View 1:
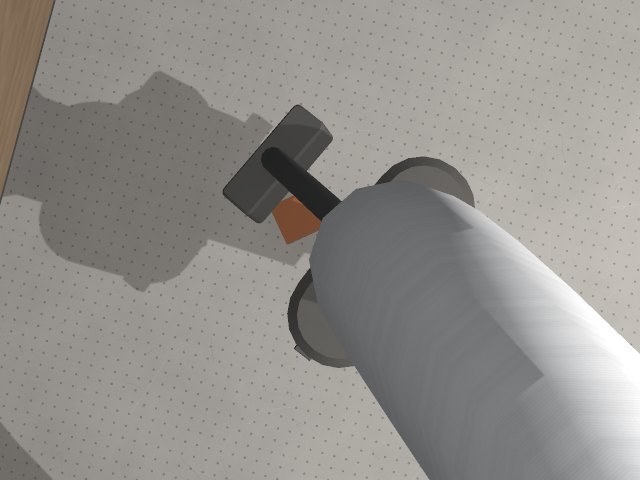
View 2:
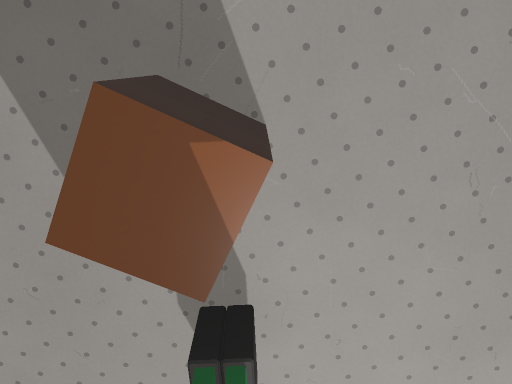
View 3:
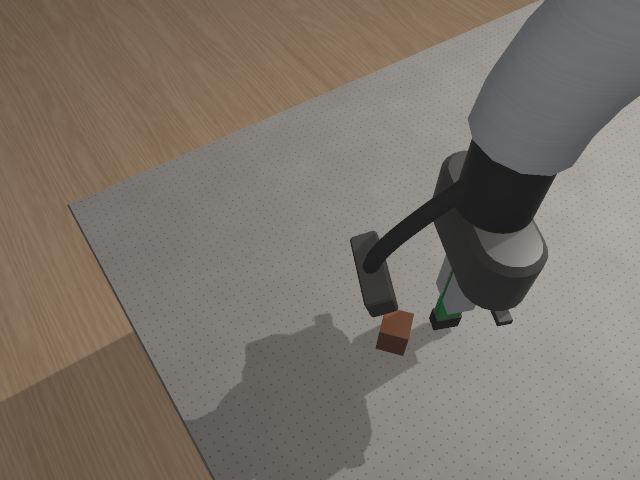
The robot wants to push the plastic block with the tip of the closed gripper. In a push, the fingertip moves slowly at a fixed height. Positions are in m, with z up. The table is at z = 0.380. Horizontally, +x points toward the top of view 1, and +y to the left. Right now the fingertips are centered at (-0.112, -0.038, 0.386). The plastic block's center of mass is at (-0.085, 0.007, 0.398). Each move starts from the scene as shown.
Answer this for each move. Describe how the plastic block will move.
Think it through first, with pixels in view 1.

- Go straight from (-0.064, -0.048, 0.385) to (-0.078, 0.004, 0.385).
Center of mass: (297, 217)
Path: (378, 187) to (302, 207)
Looking along the push, its line passes 0.006 m right of the center of mass.
Pushing on the right turns it counterclockwise.
Answer: It slides, and turns counterclockwise by about 25° (seen from above).

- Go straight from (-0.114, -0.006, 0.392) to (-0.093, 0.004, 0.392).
Center of mass: (297, 217)
Path: (316, 261) to (302, 229)
The line of the push goes through the center of mass.
That leaves almost no lever to turn it.
Answer: It slides along with almost no turn.
